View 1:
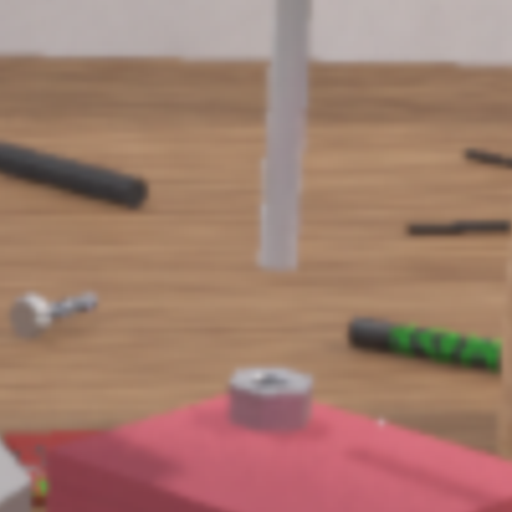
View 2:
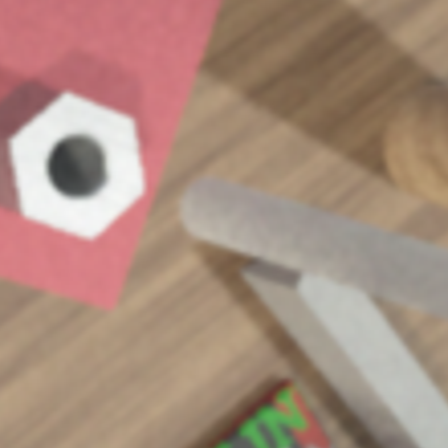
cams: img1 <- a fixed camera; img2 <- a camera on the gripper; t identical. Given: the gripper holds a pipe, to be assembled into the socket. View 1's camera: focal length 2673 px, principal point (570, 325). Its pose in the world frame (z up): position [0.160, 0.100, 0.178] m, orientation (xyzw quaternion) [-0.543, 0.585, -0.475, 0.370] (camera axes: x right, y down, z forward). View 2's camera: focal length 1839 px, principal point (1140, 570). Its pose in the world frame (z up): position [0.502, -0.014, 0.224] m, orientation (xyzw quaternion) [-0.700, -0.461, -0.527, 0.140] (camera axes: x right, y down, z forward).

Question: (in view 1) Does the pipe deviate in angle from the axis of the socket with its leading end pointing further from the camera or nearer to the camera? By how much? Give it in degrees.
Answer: 0°

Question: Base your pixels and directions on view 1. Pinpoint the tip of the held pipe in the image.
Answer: (277, 265)

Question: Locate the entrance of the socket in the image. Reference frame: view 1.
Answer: (271, 380)

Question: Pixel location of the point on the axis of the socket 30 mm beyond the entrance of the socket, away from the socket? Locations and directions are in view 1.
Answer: (281, 202)

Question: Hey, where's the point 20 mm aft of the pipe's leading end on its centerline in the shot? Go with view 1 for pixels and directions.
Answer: (284, 144)

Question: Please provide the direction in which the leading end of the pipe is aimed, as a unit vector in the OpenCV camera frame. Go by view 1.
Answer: [-0.09, 0.96, 0.27]

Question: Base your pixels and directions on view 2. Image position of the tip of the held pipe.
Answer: (209, 208)

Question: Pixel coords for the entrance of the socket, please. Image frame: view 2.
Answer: (79, 167)

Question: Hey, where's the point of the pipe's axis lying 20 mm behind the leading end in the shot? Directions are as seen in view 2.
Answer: (353, 254)

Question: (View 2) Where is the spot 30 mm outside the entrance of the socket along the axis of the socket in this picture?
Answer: (282, 231)

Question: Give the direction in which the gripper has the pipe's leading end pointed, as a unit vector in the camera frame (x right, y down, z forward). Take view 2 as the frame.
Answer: [-0.87, -0.29, 0.41]

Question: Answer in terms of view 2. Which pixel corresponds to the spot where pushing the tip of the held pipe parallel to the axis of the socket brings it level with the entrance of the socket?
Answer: (79, 166)

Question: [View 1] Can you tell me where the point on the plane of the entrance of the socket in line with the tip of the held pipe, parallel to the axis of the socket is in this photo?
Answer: (271, 380)
